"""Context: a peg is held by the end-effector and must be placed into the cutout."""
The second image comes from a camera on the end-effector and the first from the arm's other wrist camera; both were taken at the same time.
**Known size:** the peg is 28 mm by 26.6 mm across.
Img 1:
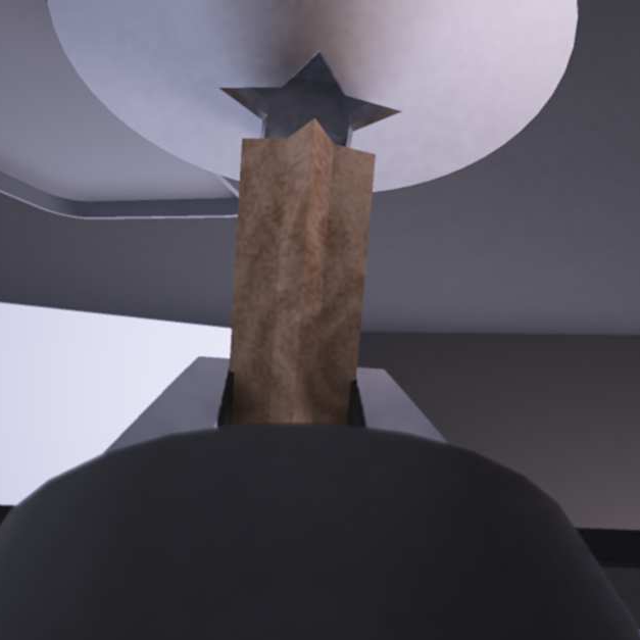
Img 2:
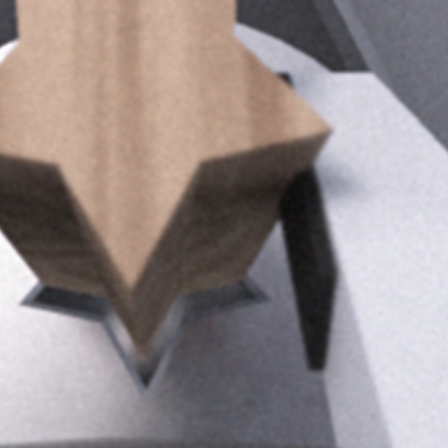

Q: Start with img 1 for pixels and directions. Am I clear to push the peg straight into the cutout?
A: Yes. It's lined up and straight, so guide it straight in.
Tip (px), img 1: (307, 156)
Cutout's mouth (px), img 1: (309, 117)
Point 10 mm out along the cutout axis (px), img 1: (306, 165)
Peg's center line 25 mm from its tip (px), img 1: (299, 273)
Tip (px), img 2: (140, 248)
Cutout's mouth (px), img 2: (143, 260)
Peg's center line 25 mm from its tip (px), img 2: (137, 210)
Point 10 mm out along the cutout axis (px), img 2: (142, 248)
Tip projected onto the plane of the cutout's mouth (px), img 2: (141, 257)
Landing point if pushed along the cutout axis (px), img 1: (310, 118)
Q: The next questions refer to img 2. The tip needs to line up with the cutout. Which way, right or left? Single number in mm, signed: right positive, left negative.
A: 0.3
